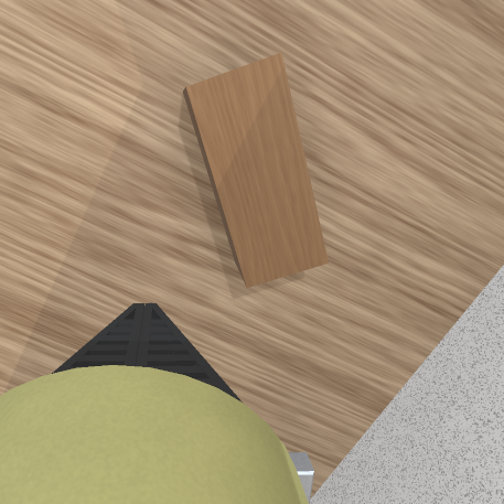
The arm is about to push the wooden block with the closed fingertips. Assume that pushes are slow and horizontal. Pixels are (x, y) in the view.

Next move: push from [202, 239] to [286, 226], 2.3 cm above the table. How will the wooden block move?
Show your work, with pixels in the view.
In the view, it goes mostly right.
The center of mass is at [254, 175].
The push's line passes below the center of mass.
Pushing right, below the center of mass, turns it counterclockwise.
Answer: It slides, and turns counterclockwise by about 40° (seen from above).
